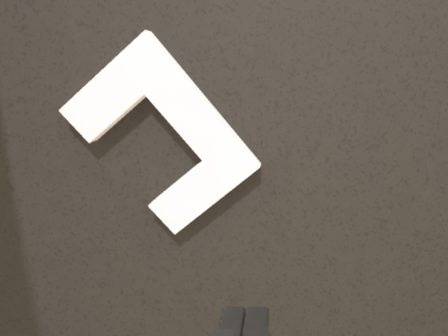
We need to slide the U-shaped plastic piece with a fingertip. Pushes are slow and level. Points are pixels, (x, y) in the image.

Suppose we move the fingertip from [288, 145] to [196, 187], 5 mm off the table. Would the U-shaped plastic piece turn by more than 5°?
Yes.
